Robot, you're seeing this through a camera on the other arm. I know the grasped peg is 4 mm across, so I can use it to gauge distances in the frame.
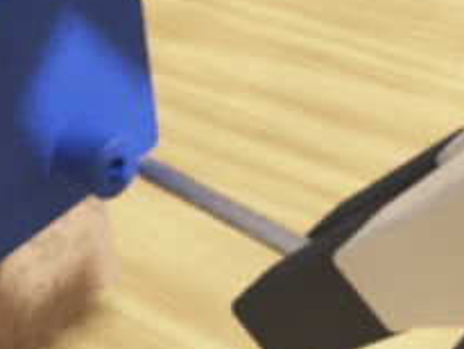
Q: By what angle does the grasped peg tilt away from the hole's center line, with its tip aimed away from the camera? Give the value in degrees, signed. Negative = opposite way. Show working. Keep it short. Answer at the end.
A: Tip at (146, 166)
30 mm back along its center line: (287, 243)
If it were straight, that would be at (297, 244)
The difference has a component of 8.9 px towards the camera
At about 3.15 px/mm, that's 8.9 / 3.15 = 2.8 mm
Its rear end leans asin(2.8 / 30) = 5° that way, so its tip points away from the camera
Answer: 5
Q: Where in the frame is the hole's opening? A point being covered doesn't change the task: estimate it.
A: (117, 170)
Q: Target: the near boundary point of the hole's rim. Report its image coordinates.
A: (110, 166)
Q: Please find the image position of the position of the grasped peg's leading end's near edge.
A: (138, 162)
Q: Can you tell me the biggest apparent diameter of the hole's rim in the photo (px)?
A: 26
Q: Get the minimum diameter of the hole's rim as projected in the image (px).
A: 16
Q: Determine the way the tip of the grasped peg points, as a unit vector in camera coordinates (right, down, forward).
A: [-0.67, -0.37, 0.64]
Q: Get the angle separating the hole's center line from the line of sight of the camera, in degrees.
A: 53
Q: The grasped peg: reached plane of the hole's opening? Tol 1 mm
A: No
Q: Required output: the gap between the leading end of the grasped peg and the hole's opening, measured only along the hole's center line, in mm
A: 5.5
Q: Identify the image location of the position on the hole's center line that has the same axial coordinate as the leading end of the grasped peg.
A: (141, 182)
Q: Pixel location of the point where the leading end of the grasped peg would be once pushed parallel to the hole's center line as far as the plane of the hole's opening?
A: (122, 154)
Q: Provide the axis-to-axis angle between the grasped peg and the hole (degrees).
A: 5
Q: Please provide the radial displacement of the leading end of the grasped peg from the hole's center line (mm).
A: 2.7
